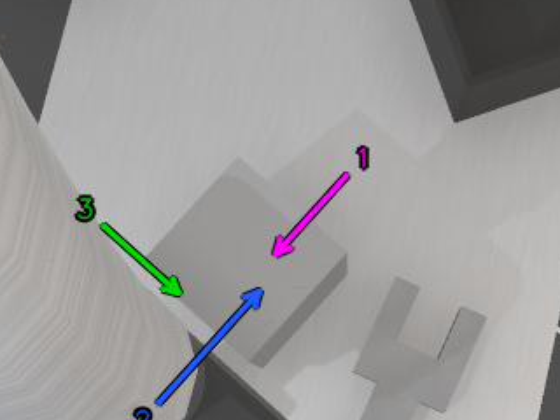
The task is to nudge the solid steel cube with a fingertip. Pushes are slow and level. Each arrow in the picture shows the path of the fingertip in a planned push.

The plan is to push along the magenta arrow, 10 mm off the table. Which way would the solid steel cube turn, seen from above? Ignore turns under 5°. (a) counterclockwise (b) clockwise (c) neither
c
